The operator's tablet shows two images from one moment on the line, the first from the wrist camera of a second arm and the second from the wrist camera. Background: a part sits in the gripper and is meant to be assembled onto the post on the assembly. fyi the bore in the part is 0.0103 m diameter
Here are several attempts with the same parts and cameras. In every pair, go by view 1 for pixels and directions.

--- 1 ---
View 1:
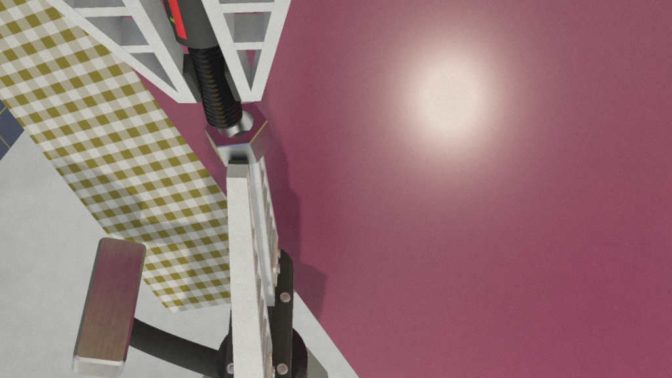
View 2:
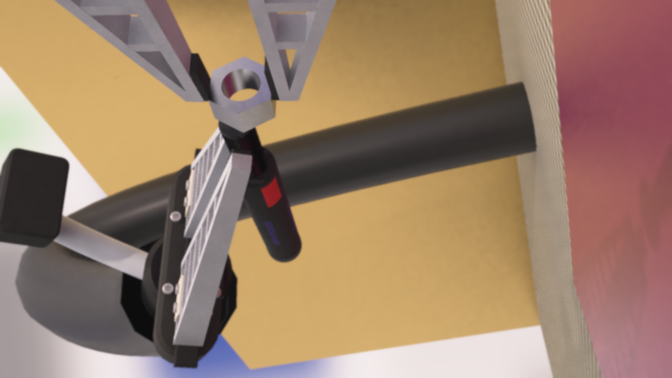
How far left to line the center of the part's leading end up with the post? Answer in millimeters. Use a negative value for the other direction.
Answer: 2
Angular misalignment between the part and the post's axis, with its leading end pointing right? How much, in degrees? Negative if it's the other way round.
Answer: -7

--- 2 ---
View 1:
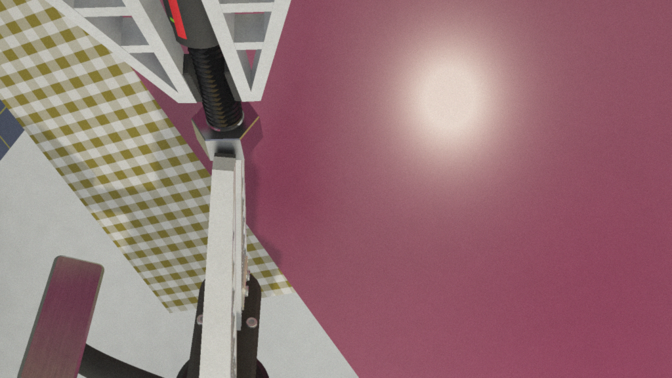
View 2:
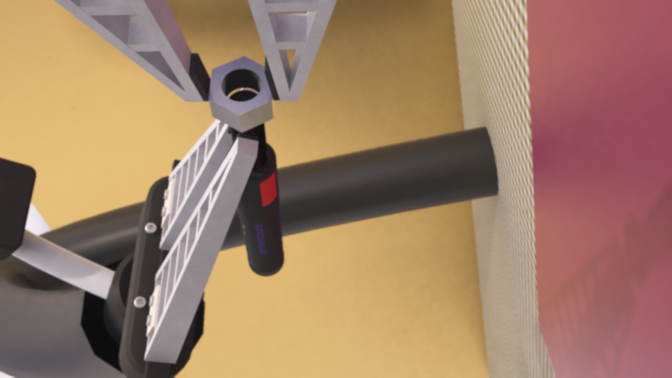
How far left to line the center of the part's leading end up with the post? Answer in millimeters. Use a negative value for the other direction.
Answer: 0
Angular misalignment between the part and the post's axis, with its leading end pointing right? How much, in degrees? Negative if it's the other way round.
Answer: 0

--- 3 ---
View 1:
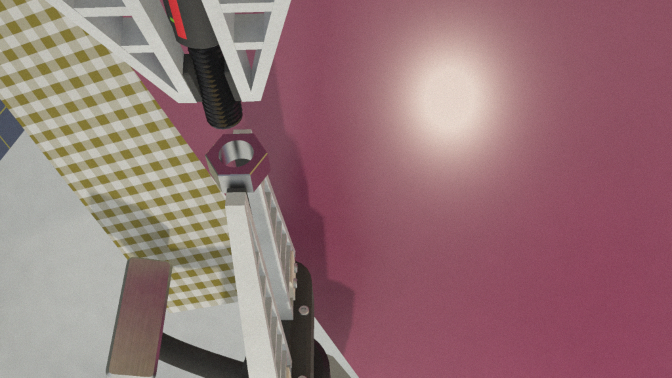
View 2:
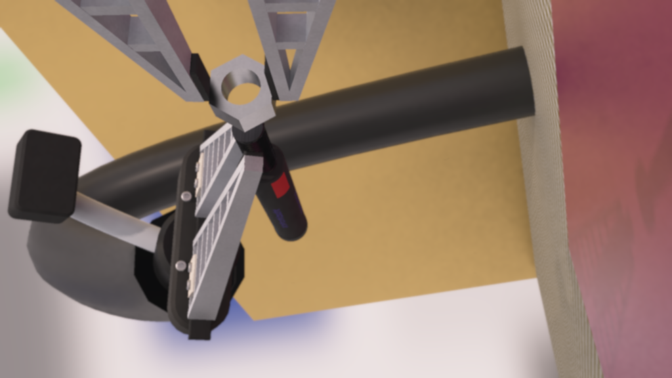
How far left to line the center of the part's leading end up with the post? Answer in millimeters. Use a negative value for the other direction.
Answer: 1
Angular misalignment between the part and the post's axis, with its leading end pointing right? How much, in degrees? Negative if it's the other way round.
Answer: 0

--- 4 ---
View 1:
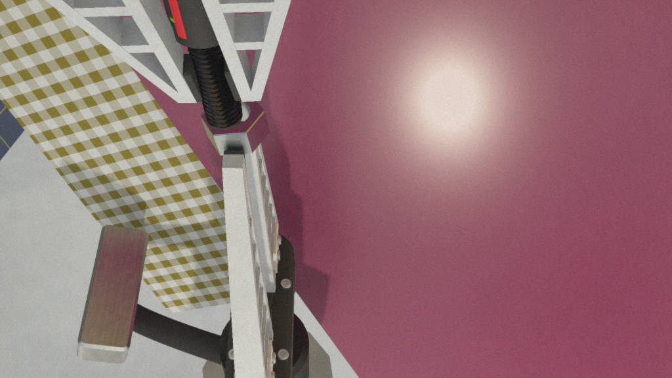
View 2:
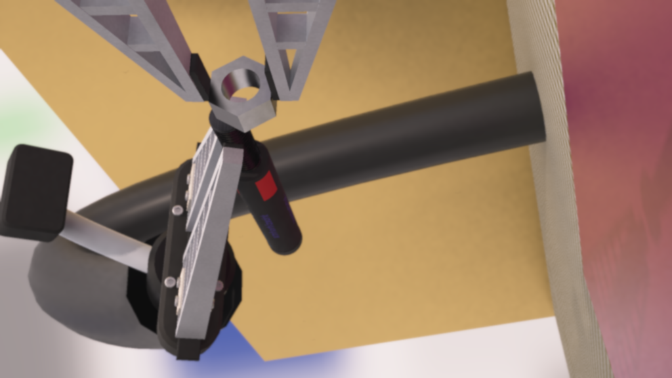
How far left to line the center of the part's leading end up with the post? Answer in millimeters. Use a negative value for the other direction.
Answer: 2
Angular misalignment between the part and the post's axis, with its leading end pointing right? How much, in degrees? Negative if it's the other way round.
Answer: -3
